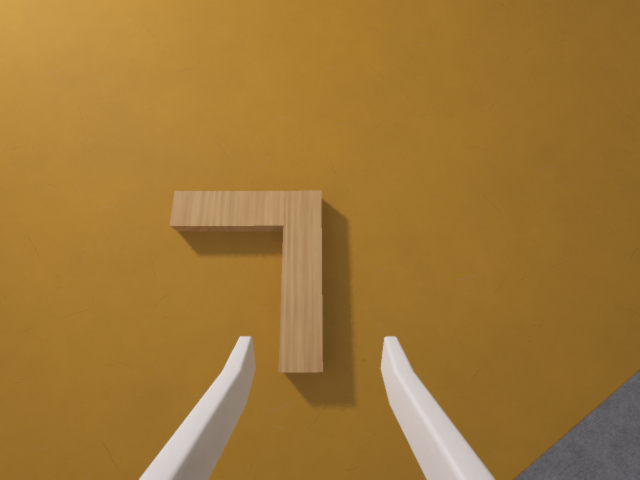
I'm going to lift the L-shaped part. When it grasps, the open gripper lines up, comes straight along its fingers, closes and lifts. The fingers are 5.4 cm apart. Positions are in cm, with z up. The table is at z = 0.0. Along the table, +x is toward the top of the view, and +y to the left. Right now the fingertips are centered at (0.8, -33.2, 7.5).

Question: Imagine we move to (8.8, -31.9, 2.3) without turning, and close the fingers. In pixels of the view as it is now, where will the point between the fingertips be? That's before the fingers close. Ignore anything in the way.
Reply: (298, 220)

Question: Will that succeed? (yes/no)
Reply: no
